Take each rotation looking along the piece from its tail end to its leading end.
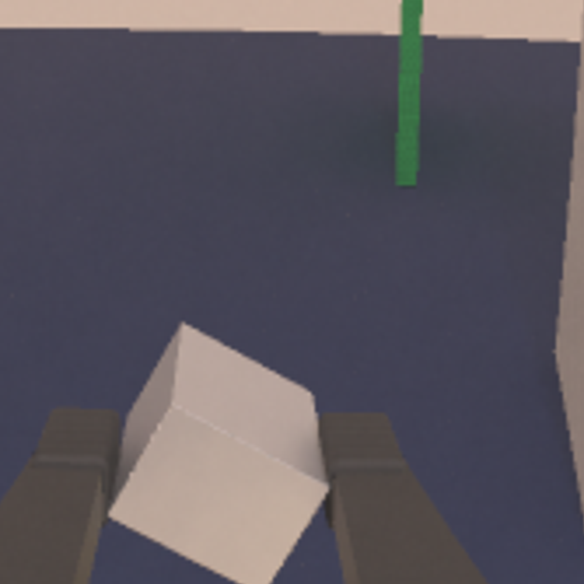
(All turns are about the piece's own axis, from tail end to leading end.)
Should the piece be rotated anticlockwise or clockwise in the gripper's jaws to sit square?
anticlockwise
